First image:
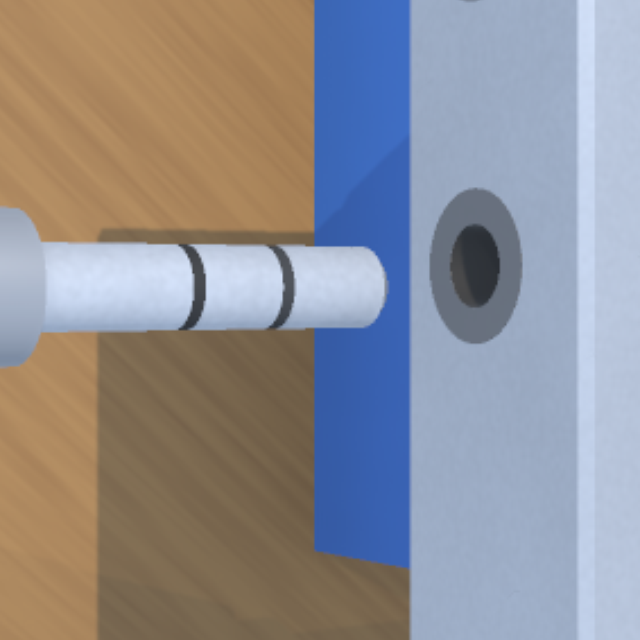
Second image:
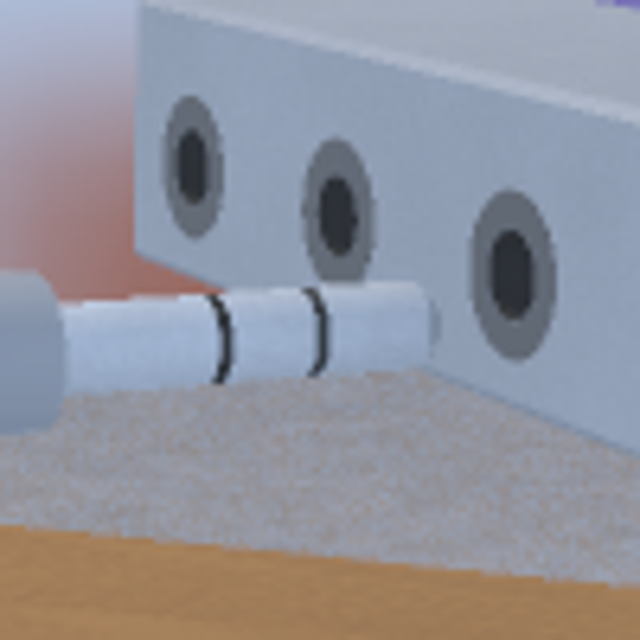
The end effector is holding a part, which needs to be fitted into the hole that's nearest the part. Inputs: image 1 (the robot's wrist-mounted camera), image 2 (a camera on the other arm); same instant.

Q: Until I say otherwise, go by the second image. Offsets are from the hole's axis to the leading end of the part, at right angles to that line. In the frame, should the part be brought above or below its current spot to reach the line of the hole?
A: Above
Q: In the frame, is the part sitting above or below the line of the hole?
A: Below
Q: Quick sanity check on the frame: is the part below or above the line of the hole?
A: Below
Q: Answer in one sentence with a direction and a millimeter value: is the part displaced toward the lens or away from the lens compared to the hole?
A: It is displaced 1.1 mm toward the lens.
